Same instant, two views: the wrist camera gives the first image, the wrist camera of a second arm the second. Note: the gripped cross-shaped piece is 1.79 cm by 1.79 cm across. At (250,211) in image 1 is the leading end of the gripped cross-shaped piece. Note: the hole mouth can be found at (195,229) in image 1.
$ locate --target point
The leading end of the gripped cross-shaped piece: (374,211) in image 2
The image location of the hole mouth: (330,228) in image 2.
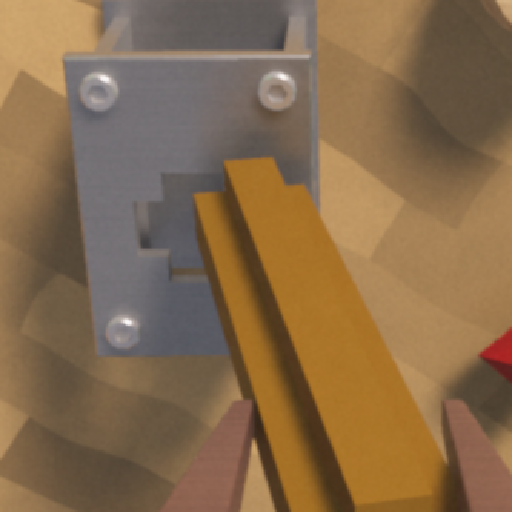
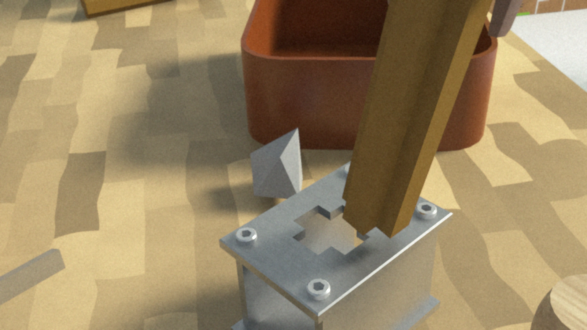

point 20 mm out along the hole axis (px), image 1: (181,282)
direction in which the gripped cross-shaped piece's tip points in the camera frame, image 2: [-0.11, 0.71, 0.70]
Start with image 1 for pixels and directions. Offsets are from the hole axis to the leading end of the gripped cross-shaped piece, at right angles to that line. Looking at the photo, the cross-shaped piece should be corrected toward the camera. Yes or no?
No
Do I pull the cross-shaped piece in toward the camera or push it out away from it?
Push it out away from the camera, 9 mm.
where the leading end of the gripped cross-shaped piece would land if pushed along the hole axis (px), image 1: (253,191)
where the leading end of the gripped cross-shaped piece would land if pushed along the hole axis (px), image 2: (373,233)
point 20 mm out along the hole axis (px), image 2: (330,170)
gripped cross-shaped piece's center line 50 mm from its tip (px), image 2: (421,59)
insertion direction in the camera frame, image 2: [0.03, 0.82, 0.57]
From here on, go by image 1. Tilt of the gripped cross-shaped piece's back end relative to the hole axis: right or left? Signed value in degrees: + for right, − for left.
+12.7
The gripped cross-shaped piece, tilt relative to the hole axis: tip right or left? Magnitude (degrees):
left, 12.7 degrees
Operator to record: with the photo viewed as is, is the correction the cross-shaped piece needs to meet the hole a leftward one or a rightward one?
Leftward
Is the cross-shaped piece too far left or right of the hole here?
right
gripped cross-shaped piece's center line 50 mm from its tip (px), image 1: (311,368)
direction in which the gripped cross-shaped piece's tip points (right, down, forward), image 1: [-0.22, -0.47, 0.85]
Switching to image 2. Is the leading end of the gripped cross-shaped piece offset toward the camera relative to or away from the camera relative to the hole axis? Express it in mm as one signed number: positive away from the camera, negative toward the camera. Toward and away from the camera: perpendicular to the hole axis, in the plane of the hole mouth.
-2
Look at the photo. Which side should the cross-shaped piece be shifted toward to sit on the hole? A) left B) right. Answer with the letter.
A
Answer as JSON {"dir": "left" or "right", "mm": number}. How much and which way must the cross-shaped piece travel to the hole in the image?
{"dir": "left", "mm": 12}
